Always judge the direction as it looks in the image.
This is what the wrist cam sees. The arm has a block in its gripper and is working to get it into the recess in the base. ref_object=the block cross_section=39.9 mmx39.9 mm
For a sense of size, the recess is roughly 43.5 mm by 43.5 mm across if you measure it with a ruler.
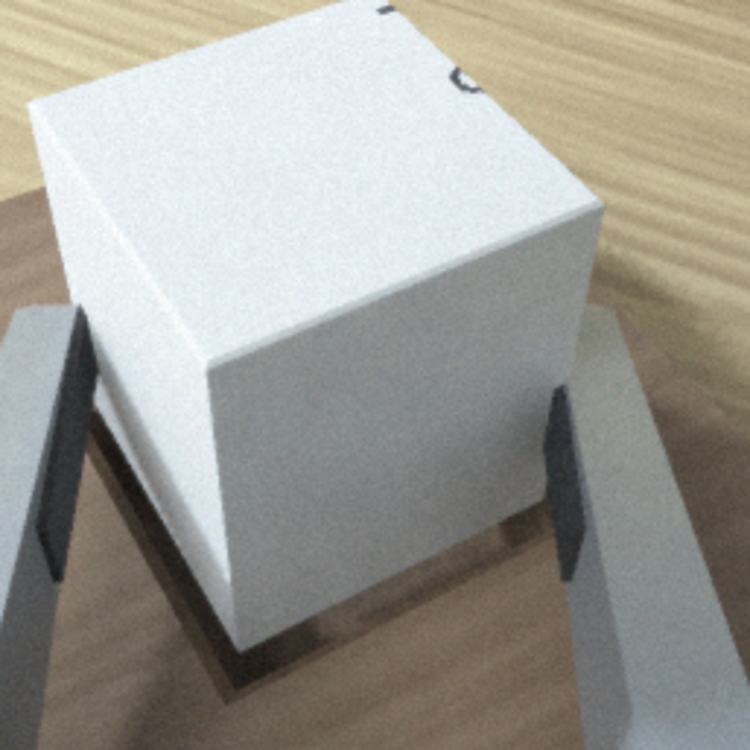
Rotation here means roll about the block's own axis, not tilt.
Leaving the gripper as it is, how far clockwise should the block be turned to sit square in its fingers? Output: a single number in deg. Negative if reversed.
+30

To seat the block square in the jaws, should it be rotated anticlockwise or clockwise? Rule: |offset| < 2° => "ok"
clockwise
